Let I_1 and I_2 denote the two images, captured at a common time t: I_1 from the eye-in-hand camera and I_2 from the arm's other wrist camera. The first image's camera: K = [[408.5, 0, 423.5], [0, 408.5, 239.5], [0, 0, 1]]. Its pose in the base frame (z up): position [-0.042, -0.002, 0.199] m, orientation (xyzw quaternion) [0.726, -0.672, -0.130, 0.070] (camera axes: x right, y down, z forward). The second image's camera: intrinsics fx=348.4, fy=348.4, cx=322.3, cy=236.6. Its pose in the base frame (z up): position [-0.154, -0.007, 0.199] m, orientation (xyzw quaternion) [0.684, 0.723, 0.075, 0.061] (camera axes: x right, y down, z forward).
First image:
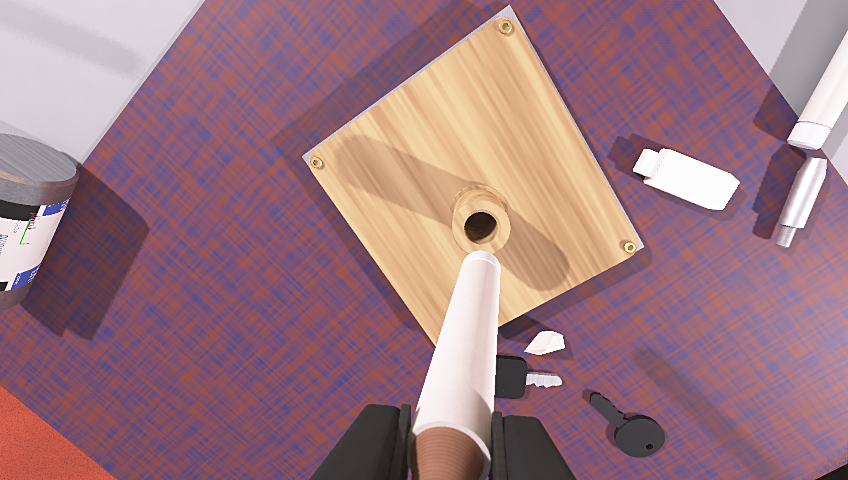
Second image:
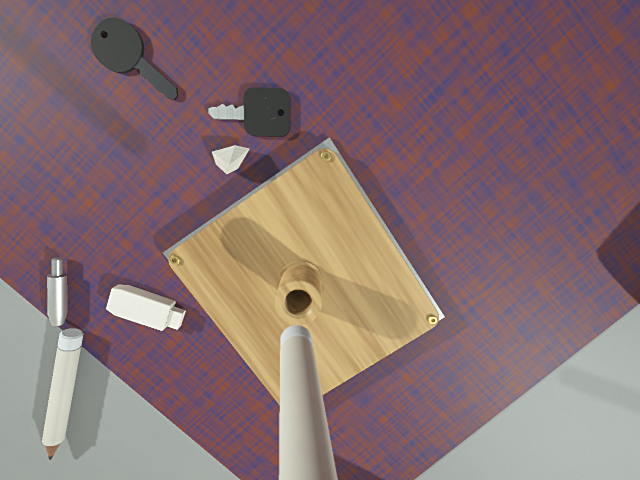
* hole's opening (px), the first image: [481, 229]
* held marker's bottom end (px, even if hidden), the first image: [481, 267]
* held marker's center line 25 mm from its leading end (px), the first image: [475, 298]
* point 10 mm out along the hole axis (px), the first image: [482, 235]
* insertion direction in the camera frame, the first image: [0.09, -0.28, 0.96]
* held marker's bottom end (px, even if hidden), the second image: [296, 338]
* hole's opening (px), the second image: [298, 303]
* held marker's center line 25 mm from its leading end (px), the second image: [299, 374]
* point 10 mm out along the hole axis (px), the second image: [297, 311]
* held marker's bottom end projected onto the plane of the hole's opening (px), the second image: [301, 299]
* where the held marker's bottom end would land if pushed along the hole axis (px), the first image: [477, 233]
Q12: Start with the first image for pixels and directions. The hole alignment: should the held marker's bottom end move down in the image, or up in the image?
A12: up
